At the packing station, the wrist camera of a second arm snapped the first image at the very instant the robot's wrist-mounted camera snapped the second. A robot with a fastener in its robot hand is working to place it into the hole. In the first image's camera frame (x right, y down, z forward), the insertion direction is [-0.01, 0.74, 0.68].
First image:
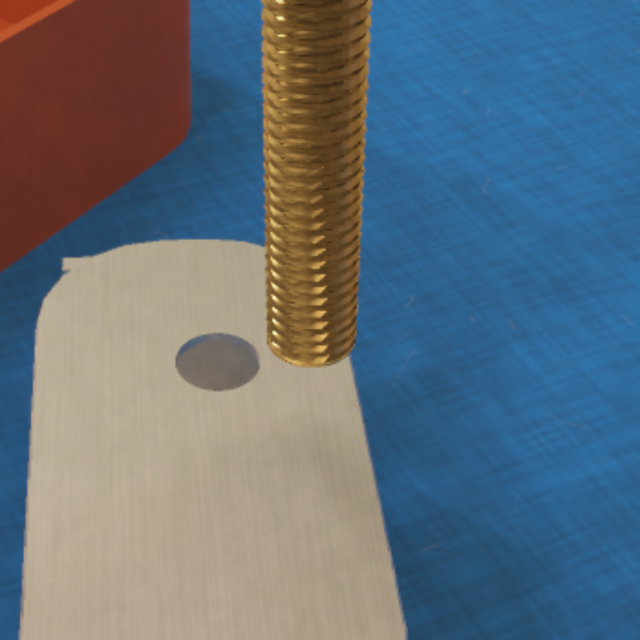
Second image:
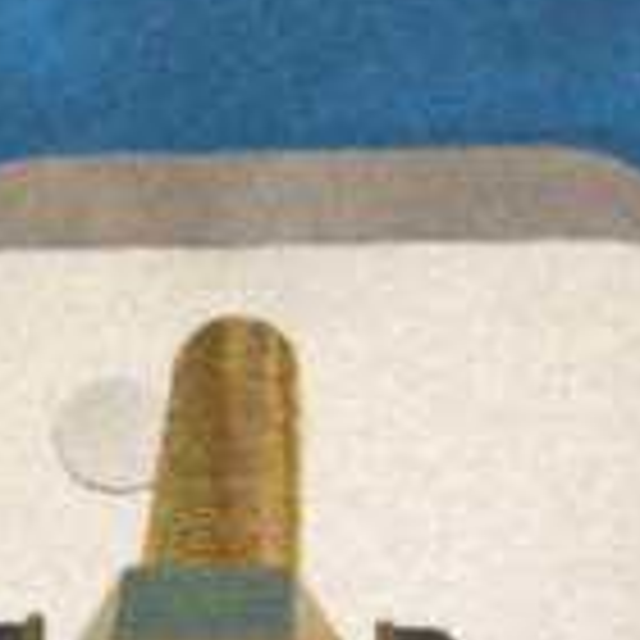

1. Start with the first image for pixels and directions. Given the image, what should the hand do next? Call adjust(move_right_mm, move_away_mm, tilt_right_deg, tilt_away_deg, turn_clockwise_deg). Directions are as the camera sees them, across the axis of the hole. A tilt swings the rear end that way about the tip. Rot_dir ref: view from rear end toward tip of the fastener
adjust(-12.7, 10.7, 3, -1, 0)

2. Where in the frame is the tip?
(311, 340)

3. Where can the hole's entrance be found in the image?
(217, 361)

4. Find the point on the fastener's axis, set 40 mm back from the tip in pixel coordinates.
(315, 67)

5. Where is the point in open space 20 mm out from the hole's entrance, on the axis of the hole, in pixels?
(219, 252)

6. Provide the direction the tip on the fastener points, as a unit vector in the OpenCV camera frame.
[0.04, 0.75, 0.66]

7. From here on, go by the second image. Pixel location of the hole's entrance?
(117, 436)

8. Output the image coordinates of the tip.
(237, 373)

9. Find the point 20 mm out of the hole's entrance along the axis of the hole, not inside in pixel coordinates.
(103, 515)

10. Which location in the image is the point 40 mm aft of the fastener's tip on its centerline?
(221, 574)

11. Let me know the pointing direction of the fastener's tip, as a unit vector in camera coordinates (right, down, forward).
[0.05, -0.29, 0.96]

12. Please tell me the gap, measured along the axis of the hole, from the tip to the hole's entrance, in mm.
14.4 mm

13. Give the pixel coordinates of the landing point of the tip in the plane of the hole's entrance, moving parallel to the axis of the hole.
(238, 325)

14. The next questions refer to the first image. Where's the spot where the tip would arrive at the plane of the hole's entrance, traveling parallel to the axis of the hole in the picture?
(305, 417)

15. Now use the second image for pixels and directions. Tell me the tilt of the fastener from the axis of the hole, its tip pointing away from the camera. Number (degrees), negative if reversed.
-3

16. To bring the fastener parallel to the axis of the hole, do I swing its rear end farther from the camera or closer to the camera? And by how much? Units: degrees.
closer, 3 deg
